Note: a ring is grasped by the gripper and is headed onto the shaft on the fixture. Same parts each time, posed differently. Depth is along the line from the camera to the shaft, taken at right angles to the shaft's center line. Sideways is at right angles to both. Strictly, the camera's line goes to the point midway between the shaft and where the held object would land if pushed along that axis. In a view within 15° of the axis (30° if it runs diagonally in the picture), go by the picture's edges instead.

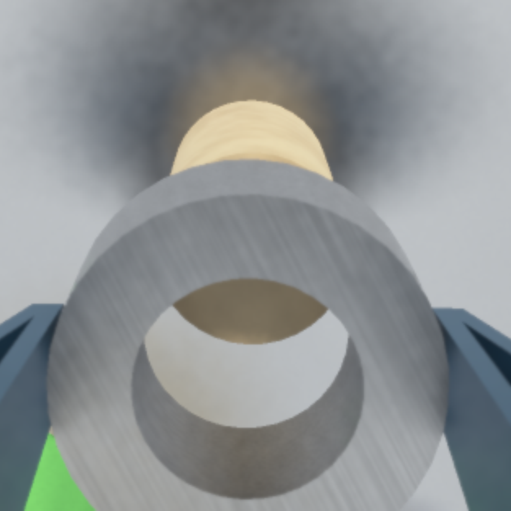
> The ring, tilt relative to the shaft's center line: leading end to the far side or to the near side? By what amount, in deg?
near side, 1°
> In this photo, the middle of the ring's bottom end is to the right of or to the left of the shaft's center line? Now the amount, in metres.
left, 0.001 m
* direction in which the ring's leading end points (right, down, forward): [0.01, -0.17, 0.99]

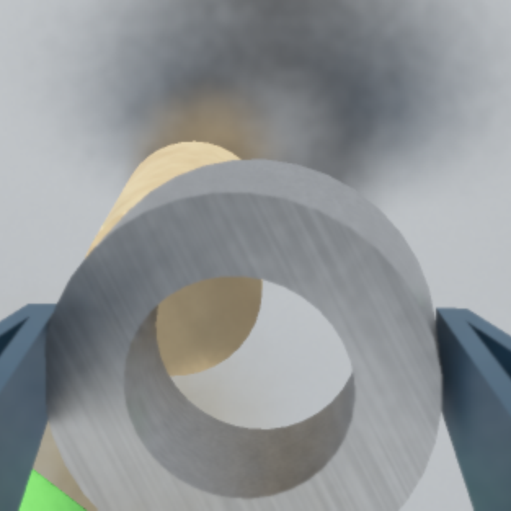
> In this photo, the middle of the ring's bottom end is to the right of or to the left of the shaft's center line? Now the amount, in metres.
right, 0.009 m
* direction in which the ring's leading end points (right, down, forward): [0.13, -0.16, 0.98]

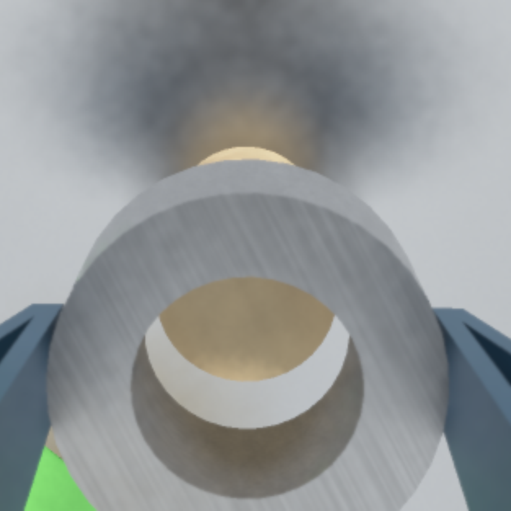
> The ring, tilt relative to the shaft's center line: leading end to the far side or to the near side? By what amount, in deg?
0°
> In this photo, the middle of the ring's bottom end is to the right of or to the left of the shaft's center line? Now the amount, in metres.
0.000 m
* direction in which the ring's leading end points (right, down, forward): [0.01, -0.16, 0.99]

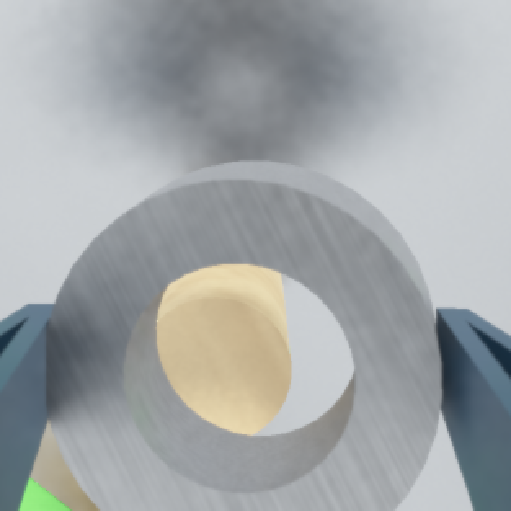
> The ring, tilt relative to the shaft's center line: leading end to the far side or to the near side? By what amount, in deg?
far side, 5°
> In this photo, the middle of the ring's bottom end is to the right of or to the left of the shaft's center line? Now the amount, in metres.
right, 0.004 m
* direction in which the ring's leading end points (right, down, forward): [0.13, -0.08, 0.99]

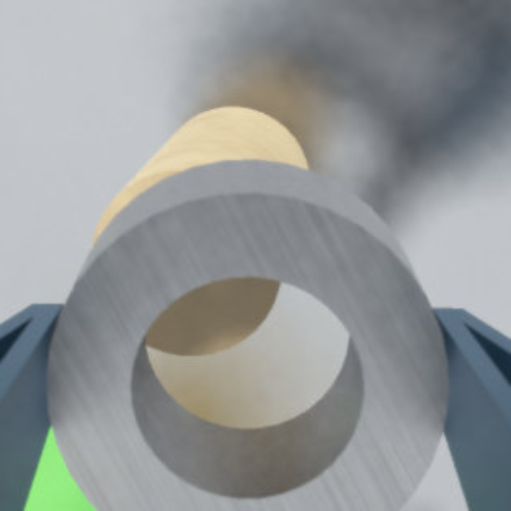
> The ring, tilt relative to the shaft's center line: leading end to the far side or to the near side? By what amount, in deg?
far side, 5°
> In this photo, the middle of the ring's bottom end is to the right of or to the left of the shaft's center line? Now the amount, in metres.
right, 0.008 m
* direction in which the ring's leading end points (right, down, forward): [0.01, -0.16, 0.99]

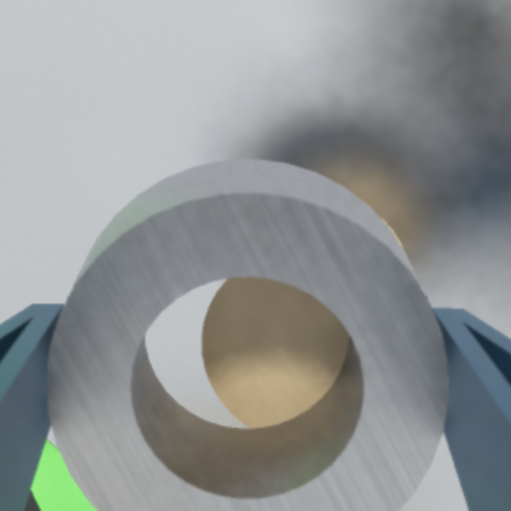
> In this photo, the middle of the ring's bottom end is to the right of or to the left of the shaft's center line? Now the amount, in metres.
left, 0.005 m
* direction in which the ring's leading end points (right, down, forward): [0.01, -0.16, 0.99]

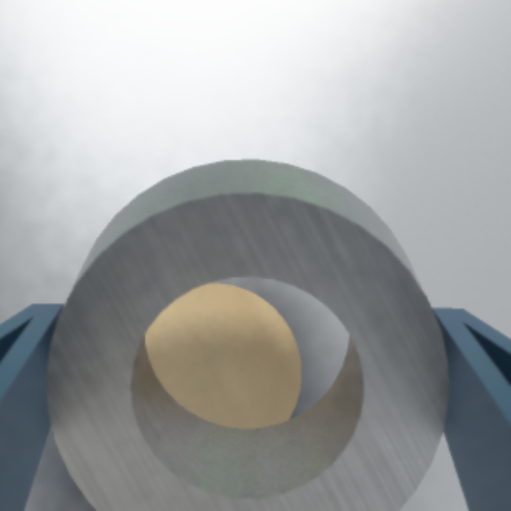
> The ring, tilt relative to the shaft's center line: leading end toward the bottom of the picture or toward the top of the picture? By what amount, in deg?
up, 20°
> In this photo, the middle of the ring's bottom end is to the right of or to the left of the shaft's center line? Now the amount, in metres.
right, 0.003 m
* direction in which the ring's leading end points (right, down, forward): [0.01, -0.16, 0.99]

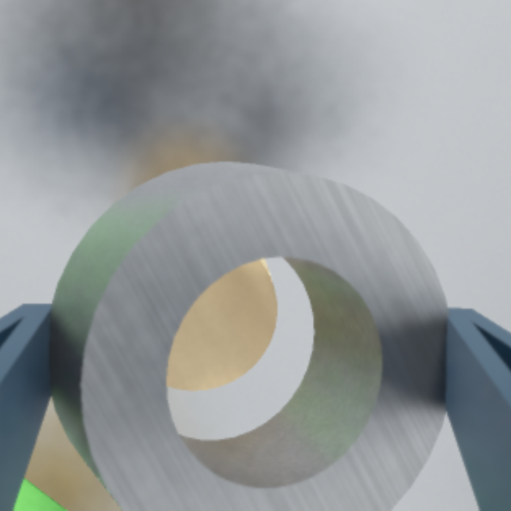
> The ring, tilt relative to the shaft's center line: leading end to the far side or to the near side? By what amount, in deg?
far side, 4°
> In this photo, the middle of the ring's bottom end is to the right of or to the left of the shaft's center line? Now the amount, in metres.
right, 0.002 m
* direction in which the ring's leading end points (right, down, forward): [-0.34, -0.03, 0.94]
